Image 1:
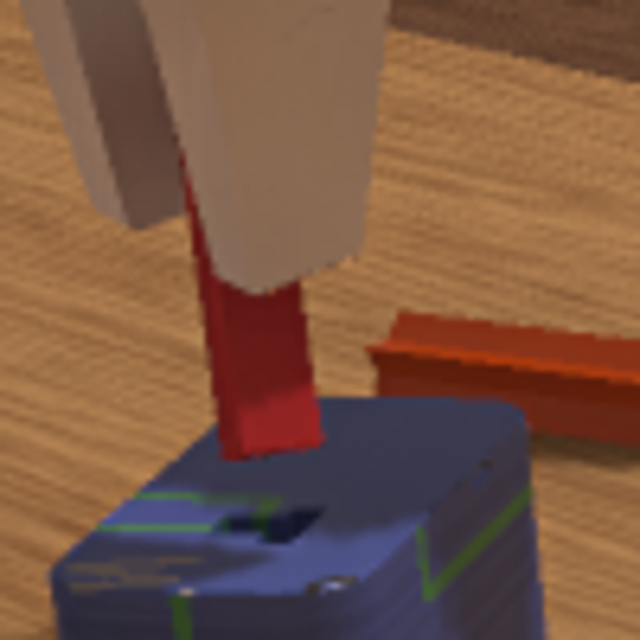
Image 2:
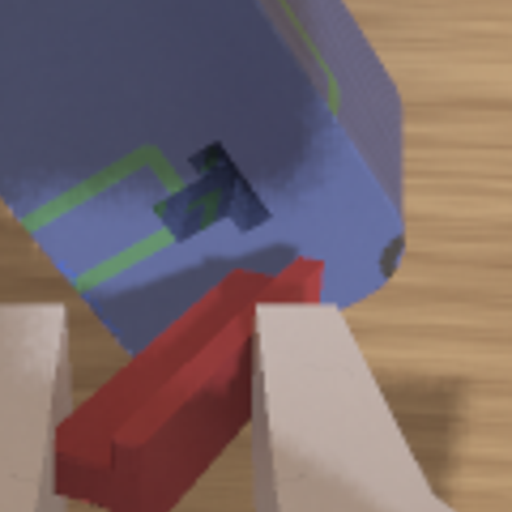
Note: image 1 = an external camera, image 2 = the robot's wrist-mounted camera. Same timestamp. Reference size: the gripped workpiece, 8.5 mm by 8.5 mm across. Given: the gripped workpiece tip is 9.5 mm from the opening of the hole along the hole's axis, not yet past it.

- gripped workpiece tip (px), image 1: [261, 456]
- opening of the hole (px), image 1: [263, 524]
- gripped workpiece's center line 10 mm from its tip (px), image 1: [246, 346]
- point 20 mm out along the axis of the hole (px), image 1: [237, 318]
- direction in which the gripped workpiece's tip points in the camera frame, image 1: [0.14, 0.98, 0.17]
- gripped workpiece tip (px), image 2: [277, 293]
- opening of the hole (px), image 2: [204, 202]
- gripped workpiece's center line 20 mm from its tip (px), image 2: [193, 377]
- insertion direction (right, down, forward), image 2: [0.12, -0.61, 0.79]
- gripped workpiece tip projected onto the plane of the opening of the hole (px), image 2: [284, 243]
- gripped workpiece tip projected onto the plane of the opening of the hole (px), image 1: [273, 554]
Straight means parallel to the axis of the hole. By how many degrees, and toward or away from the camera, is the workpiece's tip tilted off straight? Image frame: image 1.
19.5 degrees, toward the camera.
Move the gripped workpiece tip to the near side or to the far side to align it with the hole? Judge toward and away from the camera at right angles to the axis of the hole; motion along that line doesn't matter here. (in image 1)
far side
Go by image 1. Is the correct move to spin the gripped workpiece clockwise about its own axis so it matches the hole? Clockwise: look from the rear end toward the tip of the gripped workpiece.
no
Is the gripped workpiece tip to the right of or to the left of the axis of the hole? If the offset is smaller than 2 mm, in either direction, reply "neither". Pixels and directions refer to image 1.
neither
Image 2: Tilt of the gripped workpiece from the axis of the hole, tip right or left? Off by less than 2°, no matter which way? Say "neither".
right
